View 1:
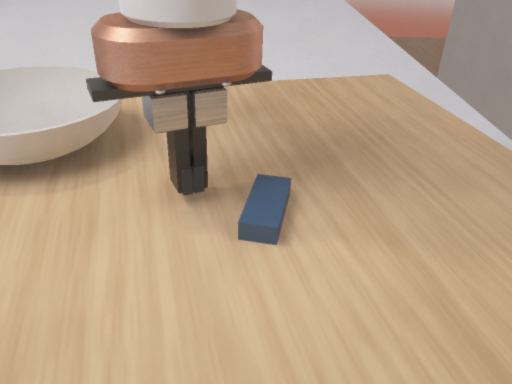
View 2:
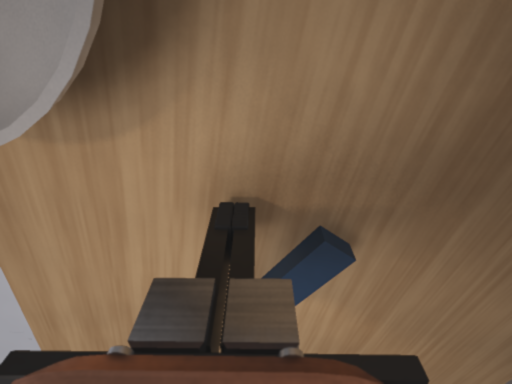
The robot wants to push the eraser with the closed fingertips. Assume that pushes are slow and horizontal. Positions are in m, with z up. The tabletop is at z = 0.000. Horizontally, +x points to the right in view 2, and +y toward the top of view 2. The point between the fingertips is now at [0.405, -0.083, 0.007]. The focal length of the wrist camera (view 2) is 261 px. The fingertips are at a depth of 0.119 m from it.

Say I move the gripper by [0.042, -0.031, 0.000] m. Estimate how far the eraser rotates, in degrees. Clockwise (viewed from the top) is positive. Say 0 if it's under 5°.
46

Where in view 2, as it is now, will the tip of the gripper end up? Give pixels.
[318, 268]

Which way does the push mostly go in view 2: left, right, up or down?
right

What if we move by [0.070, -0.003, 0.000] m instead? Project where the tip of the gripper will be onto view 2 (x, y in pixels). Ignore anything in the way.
[387, 225]
